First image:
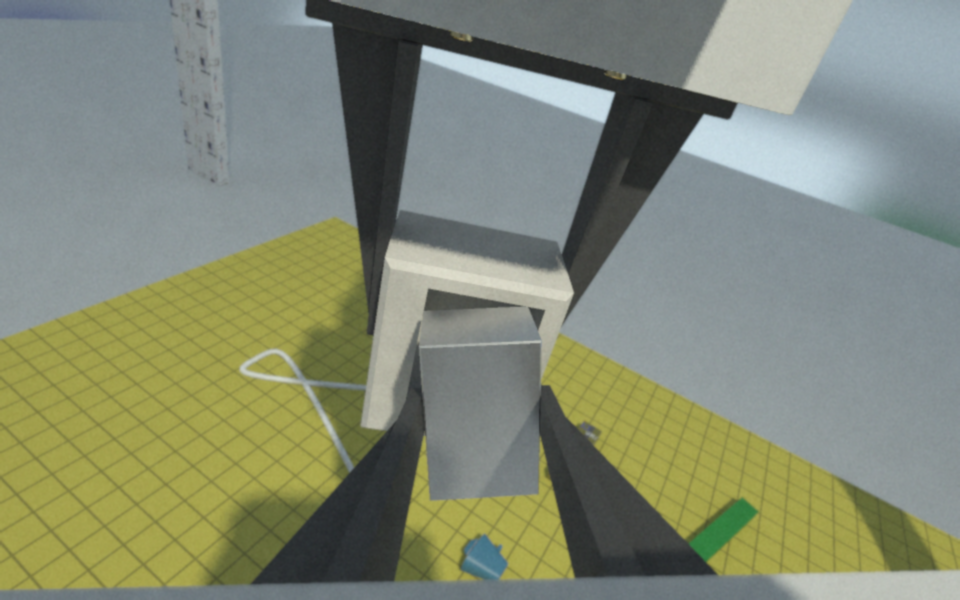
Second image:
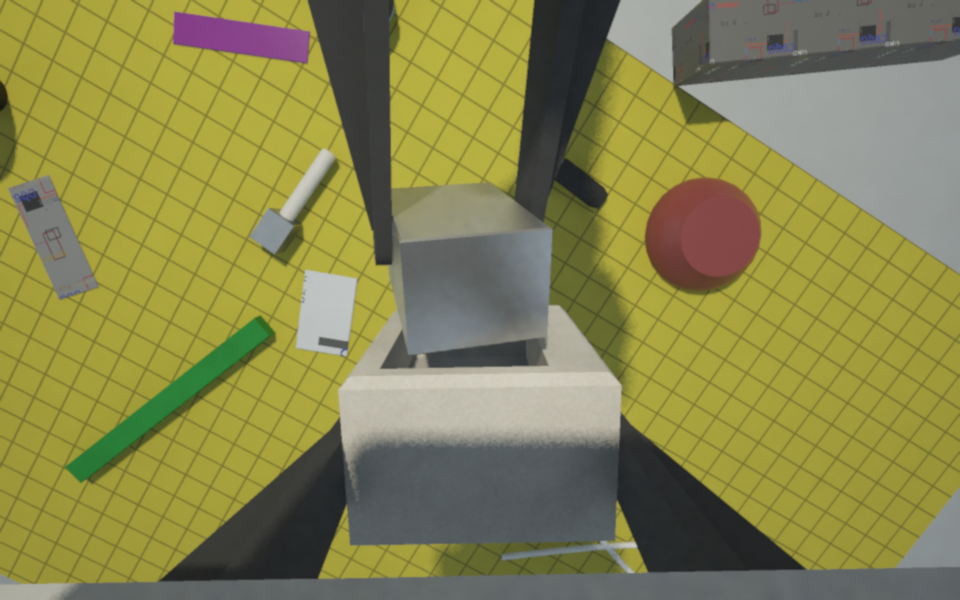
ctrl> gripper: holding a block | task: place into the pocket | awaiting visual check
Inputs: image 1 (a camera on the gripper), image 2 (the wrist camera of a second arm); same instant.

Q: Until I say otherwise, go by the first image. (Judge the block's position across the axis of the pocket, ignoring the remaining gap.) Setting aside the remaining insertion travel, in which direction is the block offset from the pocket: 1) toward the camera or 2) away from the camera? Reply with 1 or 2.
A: 1

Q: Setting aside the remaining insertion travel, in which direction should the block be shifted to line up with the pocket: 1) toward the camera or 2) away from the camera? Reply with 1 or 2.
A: 2

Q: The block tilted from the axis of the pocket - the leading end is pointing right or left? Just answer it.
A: left

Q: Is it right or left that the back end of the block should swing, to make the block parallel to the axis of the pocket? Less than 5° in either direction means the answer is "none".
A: none

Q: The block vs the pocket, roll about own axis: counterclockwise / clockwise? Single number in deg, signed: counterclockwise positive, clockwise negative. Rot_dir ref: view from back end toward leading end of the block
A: 14

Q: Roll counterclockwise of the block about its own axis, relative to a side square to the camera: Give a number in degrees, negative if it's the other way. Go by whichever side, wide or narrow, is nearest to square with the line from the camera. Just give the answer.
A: -4

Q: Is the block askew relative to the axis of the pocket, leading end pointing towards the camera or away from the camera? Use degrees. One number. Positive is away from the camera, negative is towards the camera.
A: 13

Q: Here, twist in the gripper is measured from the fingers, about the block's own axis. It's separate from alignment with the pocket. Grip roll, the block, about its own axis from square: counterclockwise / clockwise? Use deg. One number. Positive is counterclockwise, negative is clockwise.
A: 0

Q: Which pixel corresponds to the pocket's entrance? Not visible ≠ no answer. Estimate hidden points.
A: (469, 366)

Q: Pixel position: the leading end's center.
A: (477, 379)

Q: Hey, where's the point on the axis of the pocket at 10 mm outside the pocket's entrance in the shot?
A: (469, 388)

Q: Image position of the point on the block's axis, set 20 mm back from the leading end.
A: (482, 418)

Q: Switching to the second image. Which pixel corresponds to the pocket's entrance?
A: (466, 334)

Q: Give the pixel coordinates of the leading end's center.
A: (457, 302)

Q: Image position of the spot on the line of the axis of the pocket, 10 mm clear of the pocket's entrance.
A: (465, 294)

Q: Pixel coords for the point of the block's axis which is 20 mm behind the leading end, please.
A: (454, 219)

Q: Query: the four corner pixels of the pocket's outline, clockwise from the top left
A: (410, 313), (525, 311), (549, 366), (379, 369)

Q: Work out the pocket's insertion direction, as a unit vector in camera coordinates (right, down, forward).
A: [0.02, 0.98, 0.20]

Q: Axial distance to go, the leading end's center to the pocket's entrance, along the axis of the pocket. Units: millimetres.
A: 8.4 mm

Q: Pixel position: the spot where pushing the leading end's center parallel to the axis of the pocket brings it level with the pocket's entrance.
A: (458, 337)

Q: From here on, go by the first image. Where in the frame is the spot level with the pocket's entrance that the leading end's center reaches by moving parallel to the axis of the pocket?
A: (477, 360)

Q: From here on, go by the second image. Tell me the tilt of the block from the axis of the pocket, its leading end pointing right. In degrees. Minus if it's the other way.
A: 0
